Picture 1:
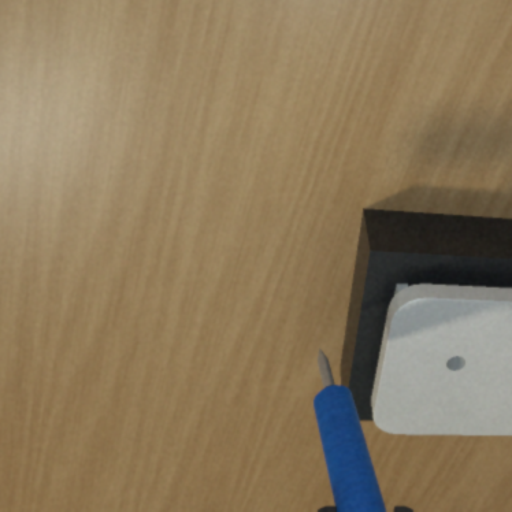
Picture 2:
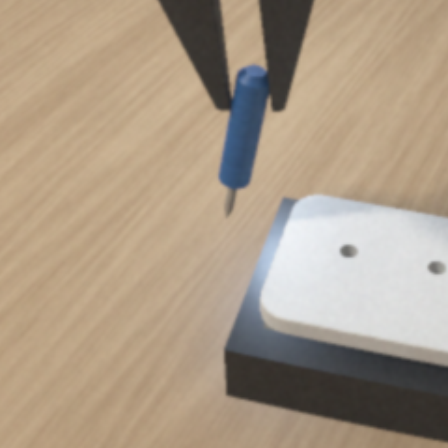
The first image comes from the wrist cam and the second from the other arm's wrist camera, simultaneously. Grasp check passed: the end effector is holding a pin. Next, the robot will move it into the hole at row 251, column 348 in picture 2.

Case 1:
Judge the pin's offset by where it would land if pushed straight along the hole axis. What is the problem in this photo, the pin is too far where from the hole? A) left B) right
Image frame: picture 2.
A
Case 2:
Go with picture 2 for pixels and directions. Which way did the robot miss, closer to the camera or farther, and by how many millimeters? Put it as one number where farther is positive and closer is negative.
+12 mm
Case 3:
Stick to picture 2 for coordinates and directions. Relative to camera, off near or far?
Far
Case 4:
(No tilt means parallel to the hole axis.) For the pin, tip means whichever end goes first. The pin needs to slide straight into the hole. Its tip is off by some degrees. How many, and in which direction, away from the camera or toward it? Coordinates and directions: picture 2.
2 degrees, away from the camera.
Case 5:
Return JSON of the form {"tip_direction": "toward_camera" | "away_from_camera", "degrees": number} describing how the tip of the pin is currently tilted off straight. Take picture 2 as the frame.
{"tip_direction": "away_from_camera", "degrees": 2}
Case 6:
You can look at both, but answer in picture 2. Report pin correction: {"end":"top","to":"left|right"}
{"end":"top","to":"left"}
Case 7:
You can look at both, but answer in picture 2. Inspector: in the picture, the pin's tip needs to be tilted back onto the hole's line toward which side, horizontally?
Right
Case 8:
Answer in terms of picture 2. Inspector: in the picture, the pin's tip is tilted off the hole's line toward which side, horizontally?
Left
